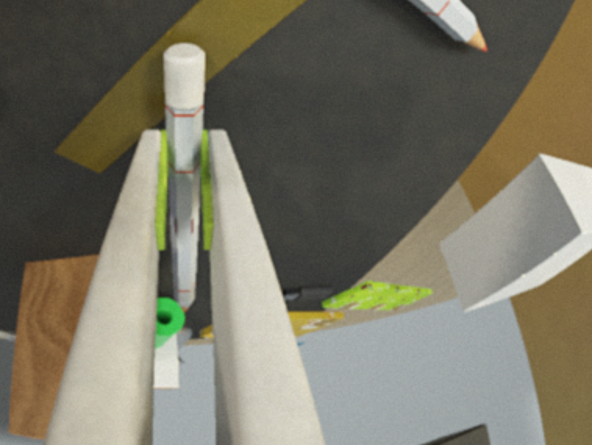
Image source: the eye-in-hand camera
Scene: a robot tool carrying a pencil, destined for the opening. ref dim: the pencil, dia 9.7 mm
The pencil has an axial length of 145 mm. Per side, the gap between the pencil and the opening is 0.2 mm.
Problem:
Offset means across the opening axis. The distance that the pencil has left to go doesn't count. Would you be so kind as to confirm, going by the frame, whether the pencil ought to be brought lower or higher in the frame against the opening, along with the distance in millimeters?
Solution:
Higher, 8.0 mm
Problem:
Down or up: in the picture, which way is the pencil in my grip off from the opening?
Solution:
down
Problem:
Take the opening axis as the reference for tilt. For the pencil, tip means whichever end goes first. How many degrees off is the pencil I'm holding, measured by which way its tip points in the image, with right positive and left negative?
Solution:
14°
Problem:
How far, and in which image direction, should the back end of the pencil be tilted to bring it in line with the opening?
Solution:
14° to the right
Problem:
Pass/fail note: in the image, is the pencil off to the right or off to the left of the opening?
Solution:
Off to the right
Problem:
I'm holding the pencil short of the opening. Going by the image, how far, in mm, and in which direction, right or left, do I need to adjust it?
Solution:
2.7 mm, left
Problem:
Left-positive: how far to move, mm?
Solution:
2.7 mm
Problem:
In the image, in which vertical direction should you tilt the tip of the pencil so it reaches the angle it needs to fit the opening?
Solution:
Up
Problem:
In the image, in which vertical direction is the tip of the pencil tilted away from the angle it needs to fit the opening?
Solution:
Down
